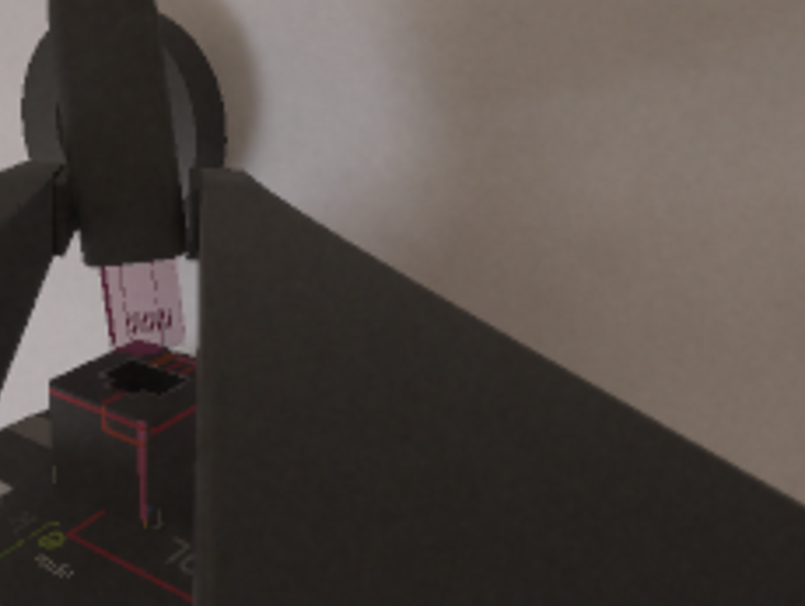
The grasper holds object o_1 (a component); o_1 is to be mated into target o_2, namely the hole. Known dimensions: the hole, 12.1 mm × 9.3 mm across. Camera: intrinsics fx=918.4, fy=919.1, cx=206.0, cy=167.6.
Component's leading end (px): x=149, y=342
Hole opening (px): x=144, y=377
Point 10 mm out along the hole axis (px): x=143, y=317
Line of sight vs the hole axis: 65°
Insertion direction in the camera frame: [0.00, 0.98, 0.22]
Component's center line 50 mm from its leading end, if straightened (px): x=144, y=31
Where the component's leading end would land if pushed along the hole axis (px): x=149, y=363
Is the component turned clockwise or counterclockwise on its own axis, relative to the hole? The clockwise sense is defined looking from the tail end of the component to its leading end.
Counterclockwise
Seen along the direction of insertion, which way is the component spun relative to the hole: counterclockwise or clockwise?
It's spun counterclockwise.
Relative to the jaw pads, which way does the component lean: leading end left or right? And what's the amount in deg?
Right, 9°
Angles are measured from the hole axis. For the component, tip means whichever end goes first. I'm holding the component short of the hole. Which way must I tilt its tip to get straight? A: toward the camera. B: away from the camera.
B
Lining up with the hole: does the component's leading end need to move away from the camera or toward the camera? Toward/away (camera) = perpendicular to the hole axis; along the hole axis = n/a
Toward
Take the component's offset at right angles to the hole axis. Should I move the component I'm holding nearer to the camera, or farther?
I should move it nearer.
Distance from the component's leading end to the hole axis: 5.0 mm
